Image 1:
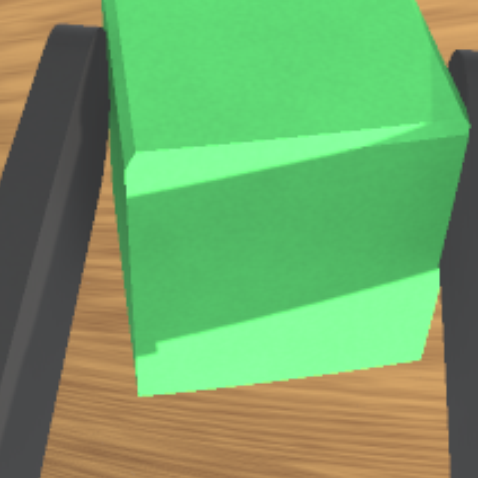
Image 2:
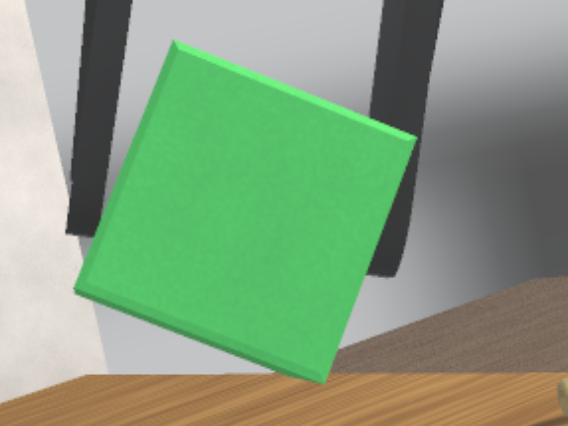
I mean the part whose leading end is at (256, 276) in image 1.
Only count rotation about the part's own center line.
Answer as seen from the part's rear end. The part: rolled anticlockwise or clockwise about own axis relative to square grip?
anticlockwise
